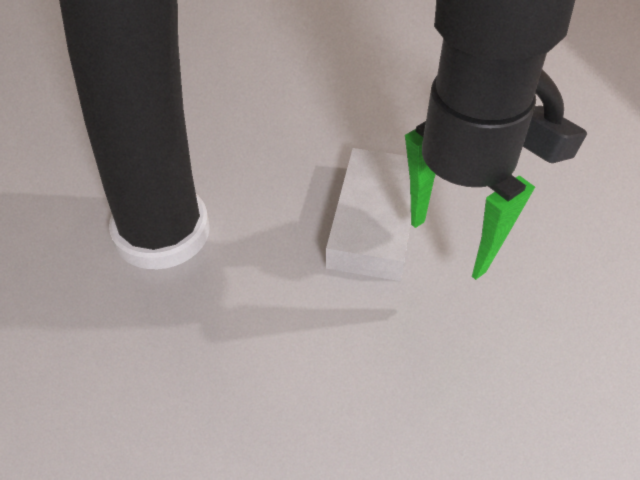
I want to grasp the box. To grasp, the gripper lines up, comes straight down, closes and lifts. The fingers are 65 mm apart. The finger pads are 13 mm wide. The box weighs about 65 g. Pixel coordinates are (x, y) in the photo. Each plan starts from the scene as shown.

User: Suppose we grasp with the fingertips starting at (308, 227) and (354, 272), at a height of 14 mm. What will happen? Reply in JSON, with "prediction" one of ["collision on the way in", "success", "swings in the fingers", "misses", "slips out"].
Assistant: {"prediction": "slips out"}

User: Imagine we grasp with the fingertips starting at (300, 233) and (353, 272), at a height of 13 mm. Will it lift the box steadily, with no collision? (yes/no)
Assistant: no

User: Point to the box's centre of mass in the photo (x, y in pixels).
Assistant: (375, 211)
